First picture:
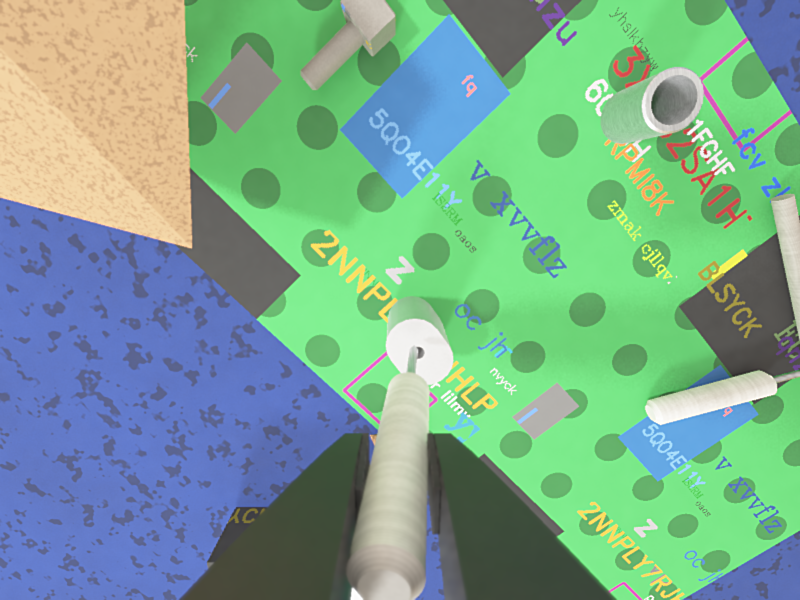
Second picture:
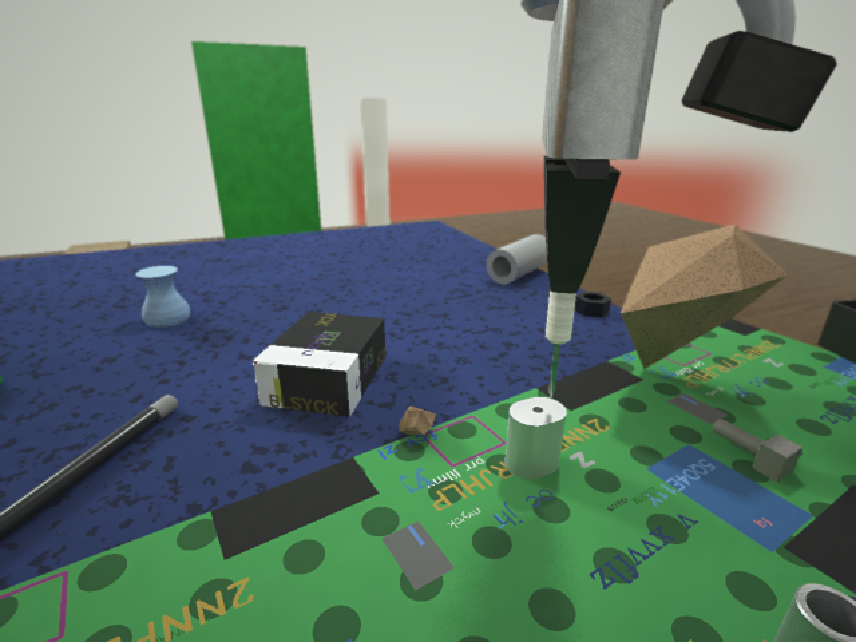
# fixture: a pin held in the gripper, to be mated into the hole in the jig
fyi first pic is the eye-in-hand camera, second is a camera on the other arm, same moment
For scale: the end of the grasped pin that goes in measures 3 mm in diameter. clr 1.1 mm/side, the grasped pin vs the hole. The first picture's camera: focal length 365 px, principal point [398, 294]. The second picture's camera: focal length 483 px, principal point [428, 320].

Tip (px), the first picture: [414, 345]
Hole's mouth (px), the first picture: [417, 352]
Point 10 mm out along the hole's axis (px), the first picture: [419, 364]
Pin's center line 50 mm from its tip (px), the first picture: [403, 433]
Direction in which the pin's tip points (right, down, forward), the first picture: [0.09, -0.26, 0.96]
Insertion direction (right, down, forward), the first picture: [0.00, -0.26, 0.97]
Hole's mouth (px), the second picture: [537, 409]
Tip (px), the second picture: [550, 398]
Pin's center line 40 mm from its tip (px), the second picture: [560, 319]
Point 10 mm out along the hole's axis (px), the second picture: [540, 392]
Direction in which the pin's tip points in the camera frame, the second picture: [-0.02, 0.95, 0.32]
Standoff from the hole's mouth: 6 mm
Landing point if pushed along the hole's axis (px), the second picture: [549, 409]
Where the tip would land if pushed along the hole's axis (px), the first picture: [413, 339]

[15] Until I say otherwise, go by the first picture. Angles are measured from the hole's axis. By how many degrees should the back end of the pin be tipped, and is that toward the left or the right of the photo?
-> 5°, toward the right.

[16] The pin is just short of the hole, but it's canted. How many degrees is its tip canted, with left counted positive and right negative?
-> -5°

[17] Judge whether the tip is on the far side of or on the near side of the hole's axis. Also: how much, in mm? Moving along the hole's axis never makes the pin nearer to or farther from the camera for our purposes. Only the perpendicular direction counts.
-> Near side, 6 mm

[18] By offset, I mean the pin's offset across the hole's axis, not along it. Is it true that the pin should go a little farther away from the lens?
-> Yes
